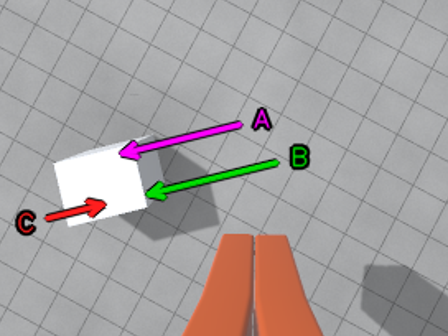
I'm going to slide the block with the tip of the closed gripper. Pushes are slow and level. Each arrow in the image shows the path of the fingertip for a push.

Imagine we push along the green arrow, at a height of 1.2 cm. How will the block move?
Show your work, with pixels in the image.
The push goes from (275, 162) to (149, 194).
In the image, it goes mostly left.
The center of mass is at (114, 176).
The push's line passes below the center of mass.
Pushing left, below the center of mass, turns it clockwise.
Answer: It slides, and turns clockwise by about 25° (seen from above).
